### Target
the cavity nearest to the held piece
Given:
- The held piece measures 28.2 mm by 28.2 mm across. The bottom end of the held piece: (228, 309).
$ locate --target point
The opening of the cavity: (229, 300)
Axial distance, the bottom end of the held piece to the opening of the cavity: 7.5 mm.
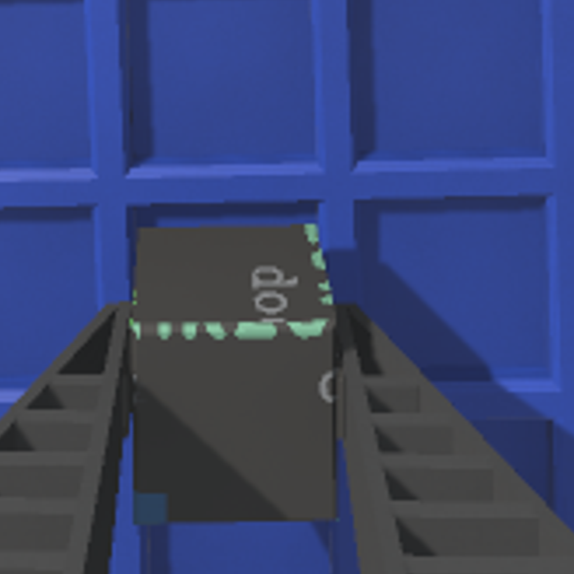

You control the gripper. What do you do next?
Swing the held piece's rear end 2° left, pivoting on its leading end. Shift the held piece 3.5 mm away from the camera. Then push it straight in.
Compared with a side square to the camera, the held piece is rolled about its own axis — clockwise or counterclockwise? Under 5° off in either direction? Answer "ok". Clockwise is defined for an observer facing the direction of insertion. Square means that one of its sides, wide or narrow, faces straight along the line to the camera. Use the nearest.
ok
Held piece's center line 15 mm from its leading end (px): (232, 377)
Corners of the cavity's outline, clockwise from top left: (133, 211), (319, 207), (325, 389), (140, 392)
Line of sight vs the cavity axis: 33°
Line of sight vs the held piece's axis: 34°
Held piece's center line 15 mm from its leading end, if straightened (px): (228, 376)
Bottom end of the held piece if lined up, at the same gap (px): (229, 330)
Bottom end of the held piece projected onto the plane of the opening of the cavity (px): (227, 280)
